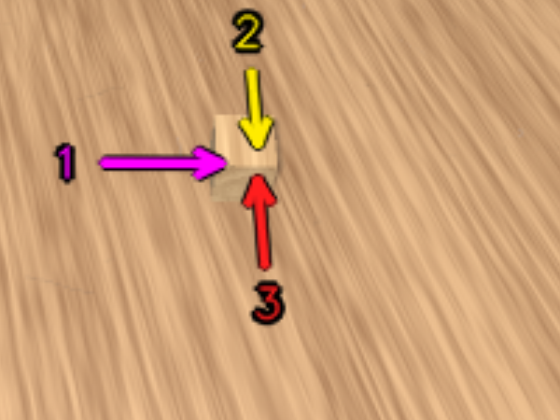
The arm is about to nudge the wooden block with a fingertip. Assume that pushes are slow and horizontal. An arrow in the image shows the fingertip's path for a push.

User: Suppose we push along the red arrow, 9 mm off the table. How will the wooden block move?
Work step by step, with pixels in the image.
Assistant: The push goes from [264, 265] to [257, 180].
In the image, it goes mostly up.
The center of mass is at [241, 158].
The push's line passes right of the center of mass.
Pushing up, right of the center of mass, turns it counterclockwise.
Answer: It slides, and turns counterclockwise by about 20° (seen from above).
